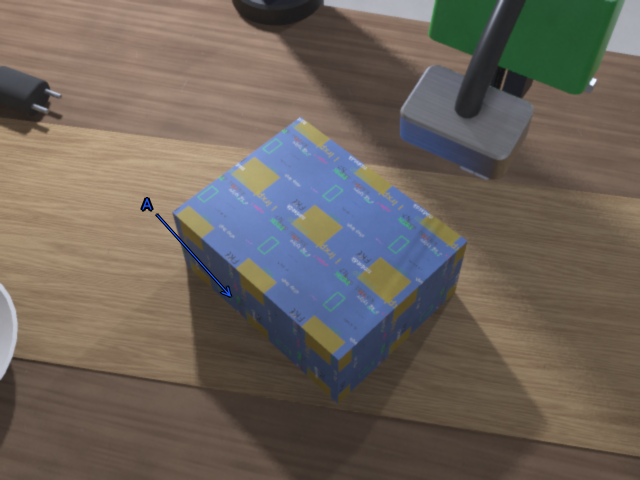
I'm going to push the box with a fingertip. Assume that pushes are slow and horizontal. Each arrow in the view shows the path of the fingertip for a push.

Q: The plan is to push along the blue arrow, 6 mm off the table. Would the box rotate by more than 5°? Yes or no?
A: Yes
